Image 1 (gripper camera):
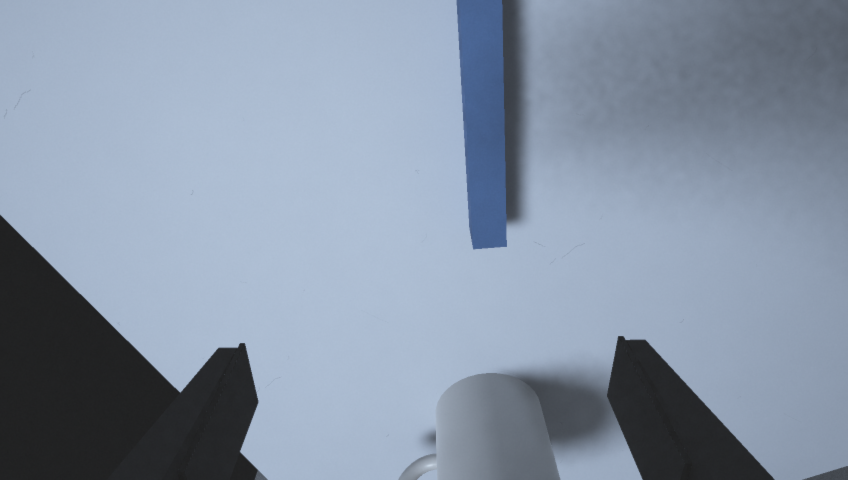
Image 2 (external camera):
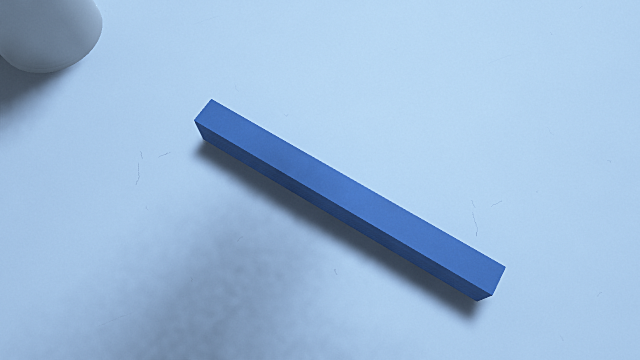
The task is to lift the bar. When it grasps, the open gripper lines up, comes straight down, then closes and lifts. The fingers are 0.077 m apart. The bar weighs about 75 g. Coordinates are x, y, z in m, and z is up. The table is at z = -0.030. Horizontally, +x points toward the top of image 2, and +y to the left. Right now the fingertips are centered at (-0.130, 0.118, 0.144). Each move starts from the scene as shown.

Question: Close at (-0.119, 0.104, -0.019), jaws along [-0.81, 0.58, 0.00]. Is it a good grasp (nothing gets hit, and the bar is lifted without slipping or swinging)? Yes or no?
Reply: No

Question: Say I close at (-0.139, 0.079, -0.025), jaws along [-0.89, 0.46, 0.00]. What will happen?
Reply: A finger hits the bar on the way in.

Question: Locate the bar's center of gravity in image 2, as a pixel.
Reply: (339, 196)

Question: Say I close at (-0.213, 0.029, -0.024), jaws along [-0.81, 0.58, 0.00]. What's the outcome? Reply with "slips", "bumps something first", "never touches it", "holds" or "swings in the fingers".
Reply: holds

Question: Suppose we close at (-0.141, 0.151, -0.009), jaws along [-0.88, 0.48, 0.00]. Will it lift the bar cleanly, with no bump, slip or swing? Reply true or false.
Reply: true

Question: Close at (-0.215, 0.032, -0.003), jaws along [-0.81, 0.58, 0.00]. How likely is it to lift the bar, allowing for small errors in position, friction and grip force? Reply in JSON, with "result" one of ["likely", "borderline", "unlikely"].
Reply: {"result": "unlikely"}

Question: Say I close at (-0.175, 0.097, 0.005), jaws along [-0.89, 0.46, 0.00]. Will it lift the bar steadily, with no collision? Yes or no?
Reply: No

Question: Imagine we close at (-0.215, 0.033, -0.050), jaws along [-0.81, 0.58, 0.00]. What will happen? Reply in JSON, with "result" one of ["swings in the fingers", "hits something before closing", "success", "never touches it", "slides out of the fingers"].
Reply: {"result": "hits something before closing"}
